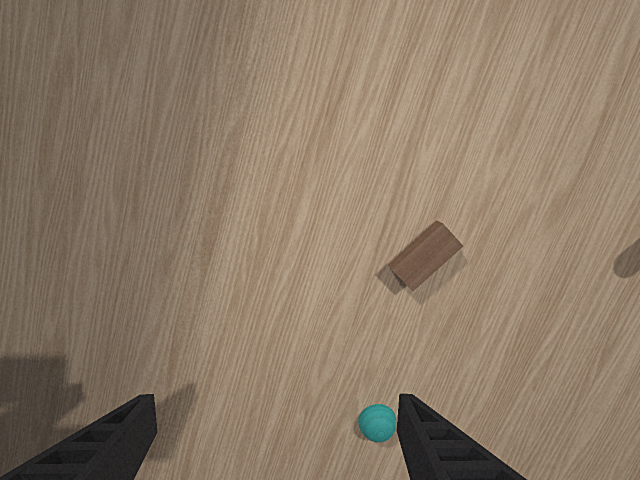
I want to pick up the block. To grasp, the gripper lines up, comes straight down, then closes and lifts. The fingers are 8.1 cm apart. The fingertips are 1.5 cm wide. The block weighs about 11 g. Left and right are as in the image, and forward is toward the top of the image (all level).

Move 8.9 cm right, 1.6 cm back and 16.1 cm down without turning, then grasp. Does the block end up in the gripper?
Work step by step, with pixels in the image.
Open fingertips: (358, 288) and (458, 289)
Their height above the table: 0.5 cm
Way in: clear.
The fingers overlap it by 1.0 cm from their tips.
They meet a corner or a slope.
That's too steep for friction to hold.
Answer: No.

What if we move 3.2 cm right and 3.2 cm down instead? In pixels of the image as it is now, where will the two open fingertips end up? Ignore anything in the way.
(263, 358) and (452, 359)

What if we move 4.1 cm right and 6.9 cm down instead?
(290, 320) and (441, 321)

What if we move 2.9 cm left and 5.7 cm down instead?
(146, 332) and (311, 333)

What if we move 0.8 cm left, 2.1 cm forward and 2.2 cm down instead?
(154, 324) and (367, 325)

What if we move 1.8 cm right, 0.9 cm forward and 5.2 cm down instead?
(239, 319) and (409, 320)

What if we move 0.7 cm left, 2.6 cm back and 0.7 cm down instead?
(152, 460) and (371, 458)

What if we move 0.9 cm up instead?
(143, 433) and (404, 431)
